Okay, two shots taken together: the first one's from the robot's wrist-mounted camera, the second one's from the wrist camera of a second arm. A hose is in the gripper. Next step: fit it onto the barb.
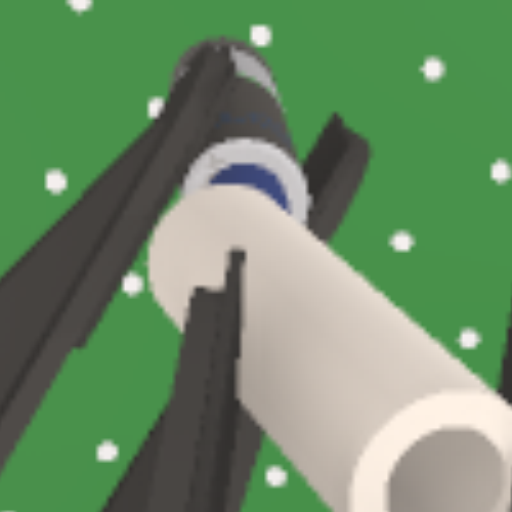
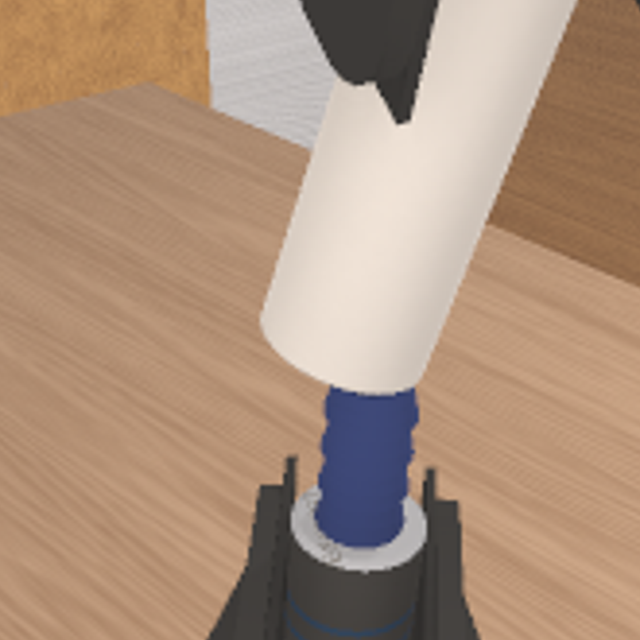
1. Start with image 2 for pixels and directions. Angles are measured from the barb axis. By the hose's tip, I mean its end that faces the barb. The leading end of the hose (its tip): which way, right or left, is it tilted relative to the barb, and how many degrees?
Left, 13°
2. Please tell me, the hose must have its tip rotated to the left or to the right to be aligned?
To the right.
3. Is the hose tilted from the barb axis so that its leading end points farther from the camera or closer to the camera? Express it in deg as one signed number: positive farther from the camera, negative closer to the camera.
-7
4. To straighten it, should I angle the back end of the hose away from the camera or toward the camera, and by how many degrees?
Toward the camera, 7 degrees
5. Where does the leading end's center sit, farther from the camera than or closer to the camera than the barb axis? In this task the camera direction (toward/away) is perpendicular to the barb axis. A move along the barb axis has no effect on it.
Closer
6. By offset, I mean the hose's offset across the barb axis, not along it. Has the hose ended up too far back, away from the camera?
No
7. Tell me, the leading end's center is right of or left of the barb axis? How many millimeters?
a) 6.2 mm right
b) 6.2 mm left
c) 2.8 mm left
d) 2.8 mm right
c
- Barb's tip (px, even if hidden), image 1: [255, 251]
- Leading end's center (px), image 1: [221, 258]
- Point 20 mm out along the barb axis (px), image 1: [270, 327]
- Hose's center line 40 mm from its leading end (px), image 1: [401, 441]
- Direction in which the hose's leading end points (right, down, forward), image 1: [-0.40, -0.42, 0.81]
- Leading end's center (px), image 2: [342, 345]
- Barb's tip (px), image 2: [375, 375]
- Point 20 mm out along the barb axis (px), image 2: [400, 140]
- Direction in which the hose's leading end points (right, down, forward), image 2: [-0.34, 0.72, 0.60]
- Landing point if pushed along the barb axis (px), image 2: [339, 381]
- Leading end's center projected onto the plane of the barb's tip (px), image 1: [220, 247]
